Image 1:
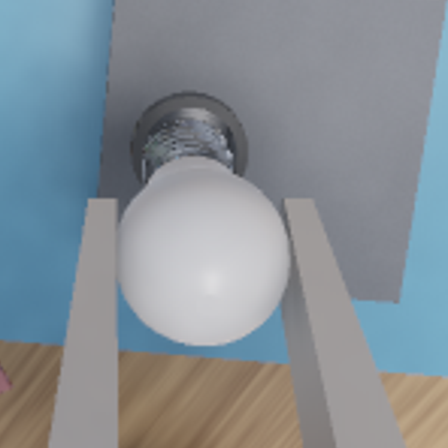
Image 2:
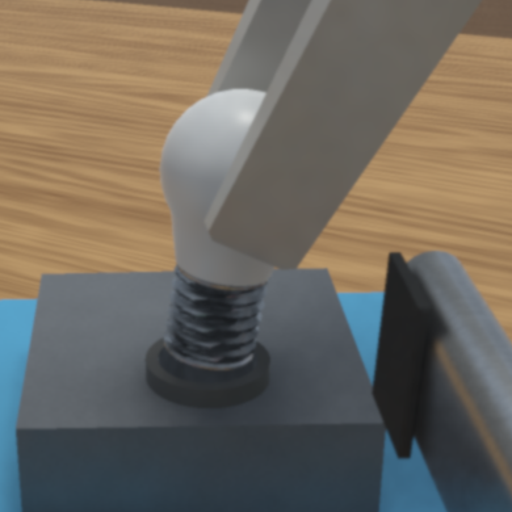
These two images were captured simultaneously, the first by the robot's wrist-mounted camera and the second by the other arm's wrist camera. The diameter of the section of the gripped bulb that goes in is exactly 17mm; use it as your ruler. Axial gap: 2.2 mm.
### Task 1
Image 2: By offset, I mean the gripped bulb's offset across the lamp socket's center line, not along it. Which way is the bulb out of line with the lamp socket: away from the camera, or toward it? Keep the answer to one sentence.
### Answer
It is out of line toward the camera.
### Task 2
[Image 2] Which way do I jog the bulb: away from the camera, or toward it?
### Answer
away
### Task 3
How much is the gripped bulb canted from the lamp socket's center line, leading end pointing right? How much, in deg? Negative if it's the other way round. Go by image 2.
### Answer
-9
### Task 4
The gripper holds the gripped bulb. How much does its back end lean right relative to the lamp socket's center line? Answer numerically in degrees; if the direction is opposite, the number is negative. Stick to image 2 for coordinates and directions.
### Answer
9
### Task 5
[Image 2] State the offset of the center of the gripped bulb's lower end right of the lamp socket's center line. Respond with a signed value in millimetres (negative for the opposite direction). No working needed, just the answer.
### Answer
0.1
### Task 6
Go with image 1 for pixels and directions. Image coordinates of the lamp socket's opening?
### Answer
[189, 153]
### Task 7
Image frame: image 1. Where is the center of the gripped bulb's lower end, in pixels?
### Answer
[185, 156]
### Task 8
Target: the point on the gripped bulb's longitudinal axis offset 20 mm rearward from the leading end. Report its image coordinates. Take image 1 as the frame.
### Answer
[193, 208]
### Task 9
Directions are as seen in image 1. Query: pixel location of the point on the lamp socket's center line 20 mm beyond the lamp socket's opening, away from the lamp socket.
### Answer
[199, 188]
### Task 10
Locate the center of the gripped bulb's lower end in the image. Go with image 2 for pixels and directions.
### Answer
[208, 349]
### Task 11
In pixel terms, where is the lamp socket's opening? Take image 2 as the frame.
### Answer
[207, 357]
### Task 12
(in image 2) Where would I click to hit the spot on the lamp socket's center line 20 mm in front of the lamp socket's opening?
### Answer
[208, 258]
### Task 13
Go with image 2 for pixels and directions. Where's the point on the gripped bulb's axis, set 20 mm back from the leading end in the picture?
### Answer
[225, 249]
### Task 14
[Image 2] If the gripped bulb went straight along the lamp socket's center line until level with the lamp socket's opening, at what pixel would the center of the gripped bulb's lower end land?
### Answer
[208, 360]
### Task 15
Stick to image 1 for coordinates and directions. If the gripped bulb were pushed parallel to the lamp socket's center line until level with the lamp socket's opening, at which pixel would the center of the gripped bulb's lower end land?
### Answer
[184, 153]
